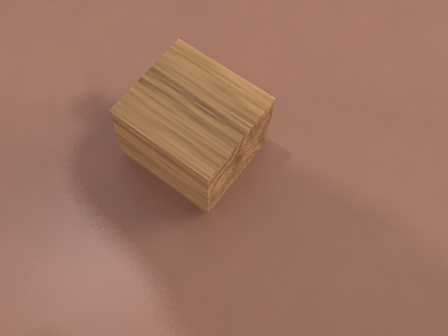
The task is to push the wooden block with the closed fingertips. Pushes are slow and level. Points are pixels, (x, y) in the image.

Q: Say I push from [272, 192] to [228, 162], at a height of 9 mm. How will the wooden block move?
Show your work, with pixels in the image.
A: In the image, it goes mostly left.
The center of mass is at [193, 127]. Projected to the push's height, it's at [194, 138].
The push's line passes through the center of mass.
Pushing left, through the center of mass, slides it with almost no turn.
Answer: It slides along with almost no turn.
